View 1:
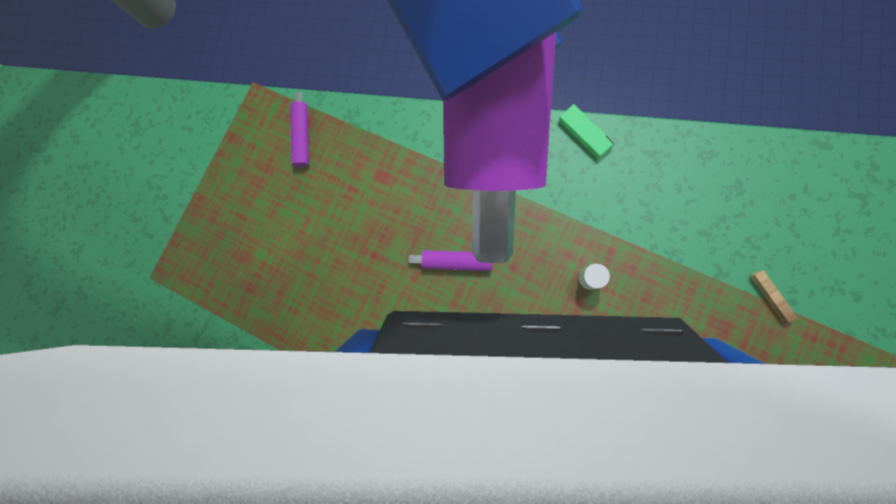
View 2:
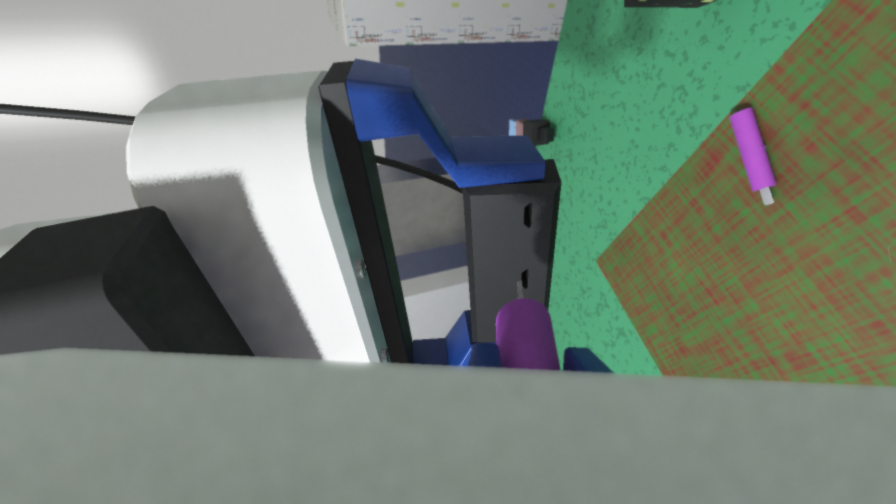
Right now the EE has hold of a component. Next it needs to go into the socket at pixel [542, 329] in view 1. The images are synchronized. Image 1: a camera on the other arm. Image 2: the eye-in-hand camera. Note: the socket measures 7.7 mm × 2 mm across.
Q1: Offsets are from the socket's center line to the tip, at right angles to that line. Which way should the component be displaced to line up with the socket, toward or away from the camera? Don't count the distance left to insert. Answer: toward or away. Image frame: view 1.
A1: away
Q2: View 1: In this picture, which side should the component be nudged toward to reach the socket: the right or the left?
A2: It should be nudged toward the right.
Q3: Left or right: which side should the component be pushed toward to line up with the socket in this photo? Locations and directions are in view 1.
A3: right
